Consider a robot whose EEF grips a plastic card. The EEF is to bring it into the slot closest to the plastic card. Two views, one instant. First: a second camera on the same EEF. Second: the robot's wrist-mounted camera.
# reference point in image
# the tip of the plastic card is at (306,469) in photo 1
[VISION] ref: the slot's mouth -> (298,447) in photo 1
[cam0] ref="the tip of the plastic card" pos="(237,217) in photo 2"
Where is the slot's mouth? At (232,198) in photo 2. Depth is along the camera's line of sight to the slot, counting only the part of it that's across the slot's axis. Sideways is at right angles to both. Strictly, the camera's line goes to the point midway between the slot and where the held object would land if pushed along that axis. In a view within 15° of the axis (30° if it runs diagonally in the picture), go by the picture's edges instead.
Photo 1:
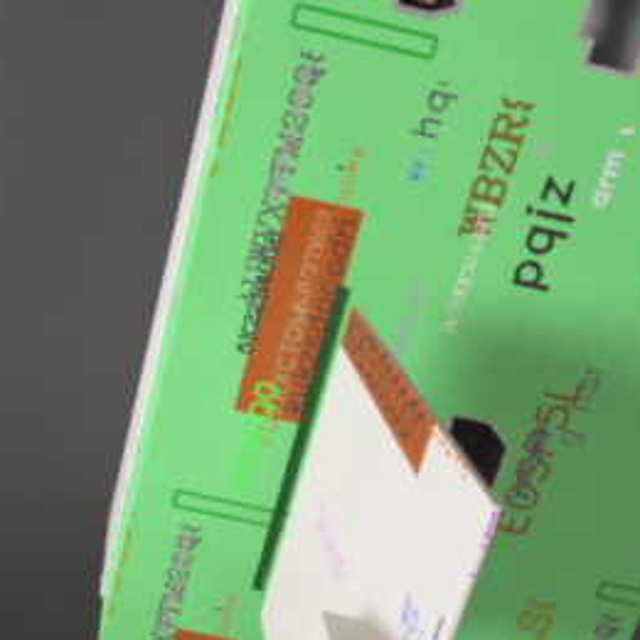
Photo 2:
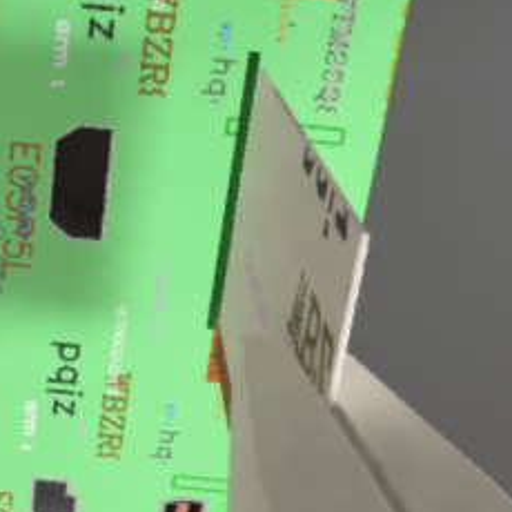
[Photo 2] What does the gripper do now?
It's lined up and straight, so guide it straight in.
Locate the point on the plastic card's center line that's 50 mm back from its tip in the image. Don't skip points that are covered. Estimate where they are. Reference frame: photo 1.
(350,601)
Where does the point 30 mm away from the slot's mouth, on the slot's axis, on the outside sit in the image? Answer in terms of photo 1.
(318,508)
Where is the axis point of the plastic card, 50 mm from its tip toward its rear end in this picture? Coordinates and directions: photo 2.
(272,332)
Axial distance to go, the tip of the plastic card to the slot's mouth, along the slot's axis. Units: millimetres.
12 mm
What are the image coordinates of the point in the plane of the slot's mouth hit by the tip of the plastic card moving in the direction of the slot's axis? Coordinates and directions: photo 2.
(231,197)
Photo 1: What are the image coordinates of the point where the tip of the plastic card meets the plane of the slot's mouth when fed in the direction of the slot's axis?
(299,447)
